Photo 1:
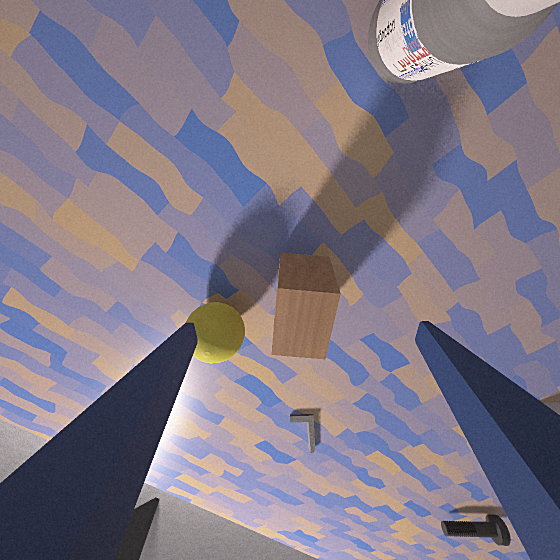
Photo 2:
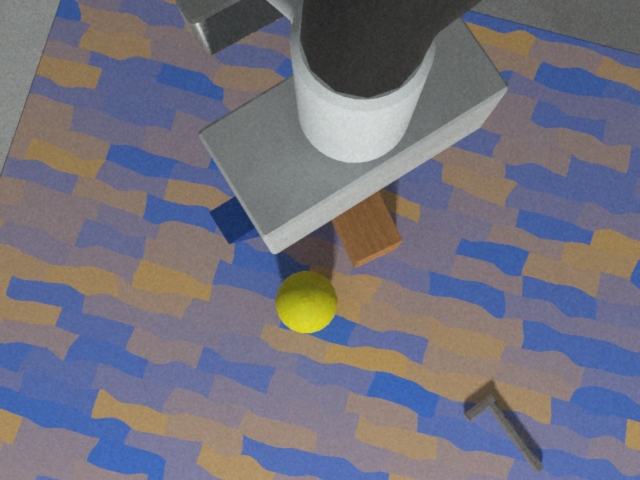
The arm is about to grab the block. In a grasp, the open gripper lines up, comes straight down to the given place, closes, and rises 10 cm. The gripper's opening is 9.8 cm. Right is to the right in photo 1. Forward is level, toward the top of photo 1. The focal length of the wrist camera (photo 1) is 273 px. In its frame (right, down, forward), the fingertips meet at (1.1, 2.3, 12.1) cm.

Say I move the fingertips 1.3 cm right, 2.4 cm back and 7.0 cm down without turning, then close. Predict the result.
It's held firmly, and lifts cleanly.
